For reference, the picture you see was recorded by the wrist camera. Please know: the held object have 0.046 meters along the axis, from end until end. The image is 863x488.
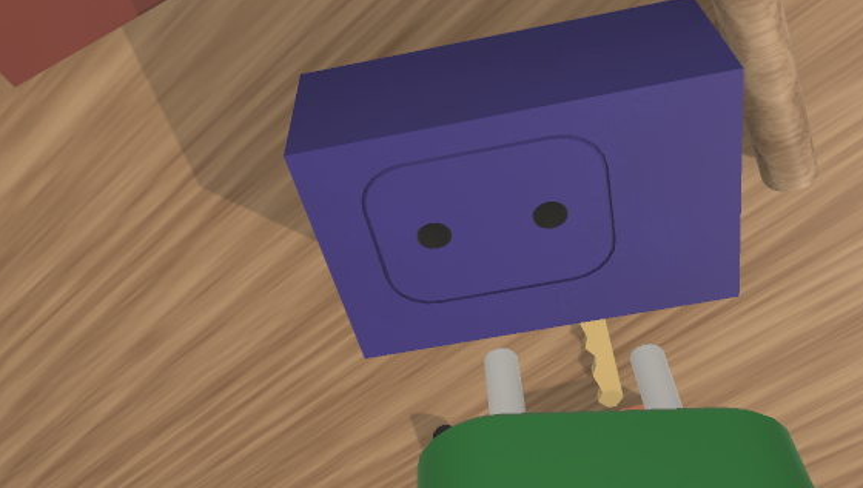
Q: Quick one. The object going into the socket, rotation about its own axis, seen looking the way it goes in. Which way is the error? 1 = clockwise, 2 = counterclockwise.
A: 1
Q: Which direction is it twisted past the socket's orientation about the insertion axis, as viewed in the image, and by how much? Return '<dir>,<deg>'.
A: clockwise,12
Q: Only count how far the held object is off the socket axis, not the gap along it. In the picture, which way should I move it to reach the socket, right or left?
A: left
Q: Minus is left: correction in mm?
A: -8.2 mm
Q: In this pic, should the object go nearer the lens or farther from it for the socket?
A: Farther
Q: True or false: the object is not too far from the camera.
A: True
